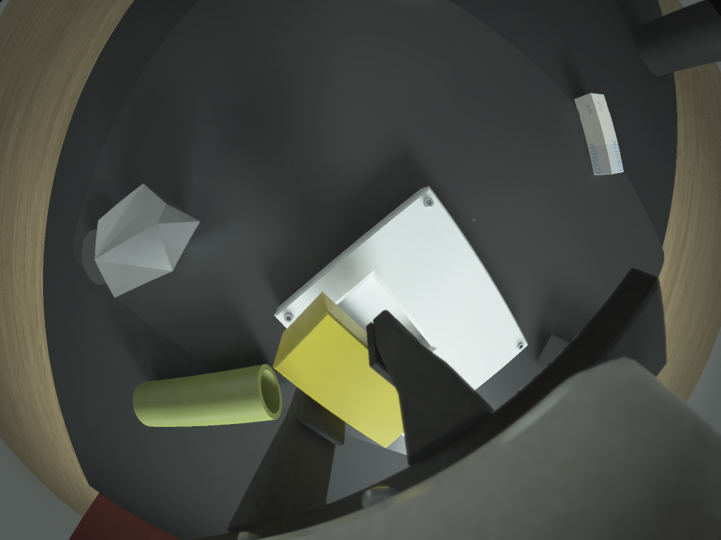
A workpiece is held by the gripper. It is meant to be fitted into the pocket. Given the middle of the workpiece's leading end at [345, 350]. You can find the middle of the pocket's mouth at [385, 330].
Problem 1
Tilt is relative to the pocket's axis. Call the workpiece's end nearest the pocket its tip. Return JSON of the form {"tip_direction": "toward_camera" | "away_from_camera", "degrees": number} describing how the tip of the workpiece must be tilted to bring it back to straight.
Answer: {"tip_direction": "toward_camera", "degrees": 5.3}
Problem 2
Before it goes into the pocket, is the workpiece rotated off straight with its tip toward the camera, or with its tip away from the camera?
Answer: It's rotated with its tip away from the camera.
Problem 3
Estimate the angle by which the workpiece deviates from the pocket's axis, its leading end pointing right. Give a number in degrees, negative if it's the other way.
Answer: -7.4
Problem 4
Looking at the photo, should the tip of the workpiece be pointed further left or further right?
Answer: It should be pointed further right.
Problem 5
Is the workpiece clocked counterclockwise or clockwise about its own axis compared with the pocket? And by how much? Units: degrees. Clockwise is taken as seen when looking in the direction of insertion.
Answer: 4.9° counterclockwise
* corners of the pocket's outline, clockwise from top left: [333, 308], [373, 276], [432, 347], [395, 375]
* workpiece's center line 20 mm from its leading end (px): [353, 370]
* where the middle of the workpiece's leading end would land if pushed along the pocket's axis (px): [345, 331]
